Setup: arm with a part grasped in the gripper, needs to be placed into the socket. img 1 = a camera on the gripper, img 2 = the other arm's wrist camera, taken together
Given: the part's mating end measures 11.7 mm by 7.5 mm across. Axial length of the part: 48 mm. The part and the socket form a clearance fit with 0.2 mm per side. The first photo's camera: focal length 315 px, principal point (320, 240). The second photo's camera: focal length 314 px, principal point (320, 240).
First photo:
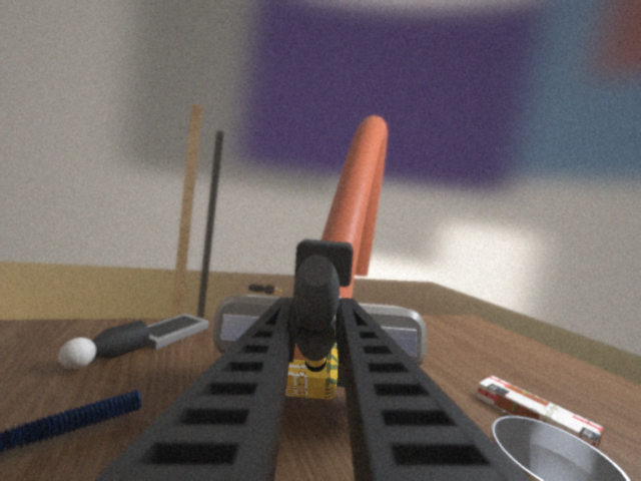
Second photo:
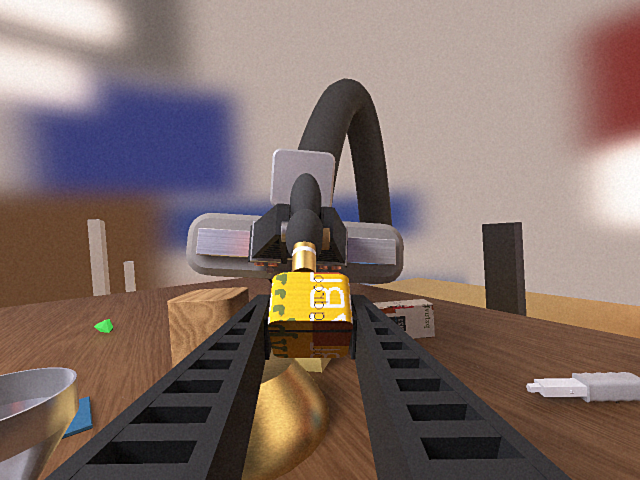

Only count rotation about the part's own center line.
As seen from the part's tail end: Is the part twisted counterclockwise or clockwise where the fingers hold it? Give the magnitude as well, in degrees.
clockwise, 3°
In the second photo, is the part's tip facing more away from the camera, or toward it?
toward
